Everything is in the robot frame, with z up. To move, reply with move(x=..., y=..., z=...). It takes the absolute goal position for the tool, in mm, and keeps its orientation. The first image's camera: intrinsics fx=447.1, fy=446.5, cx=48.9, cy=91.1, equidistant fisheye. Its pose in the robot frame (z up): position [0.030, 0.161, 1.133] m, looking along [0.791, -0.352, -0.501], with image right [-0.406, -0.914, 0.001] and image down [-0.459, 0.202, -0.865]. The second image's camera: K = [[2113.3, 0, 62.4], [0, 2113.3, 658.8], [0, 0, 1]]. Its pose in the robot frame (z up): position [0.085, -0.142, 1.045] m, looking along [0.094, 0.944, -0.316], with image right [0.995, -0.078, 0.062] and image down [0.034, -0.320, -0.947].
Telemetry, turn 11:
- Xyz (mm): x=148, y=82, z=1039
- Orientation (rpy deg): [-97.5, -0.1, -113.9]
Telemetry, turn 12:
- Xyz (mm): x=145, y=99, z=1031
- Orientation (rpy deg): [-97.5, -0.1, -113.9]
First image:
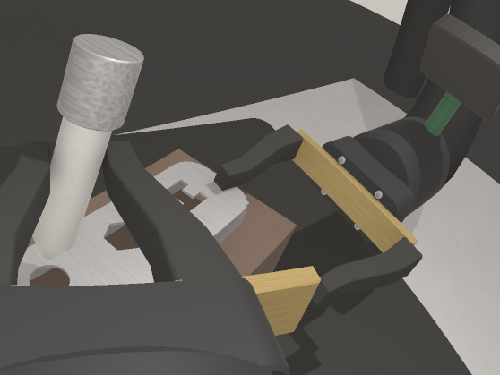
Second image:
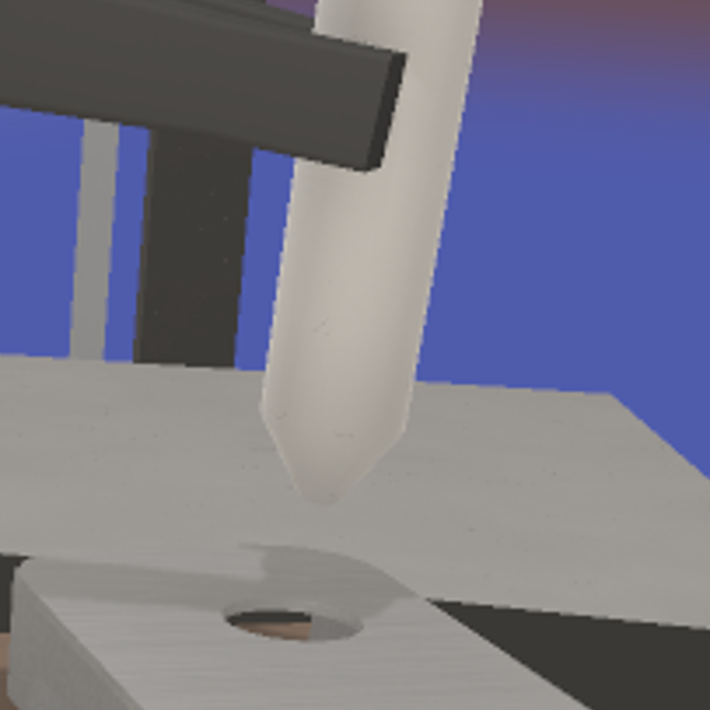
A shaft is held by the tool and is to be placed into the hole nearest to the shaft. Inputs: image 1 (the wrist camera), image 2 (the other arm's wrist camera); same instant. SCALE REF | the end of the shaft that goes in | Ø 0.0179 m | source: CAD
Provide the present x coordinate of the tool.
145 mm
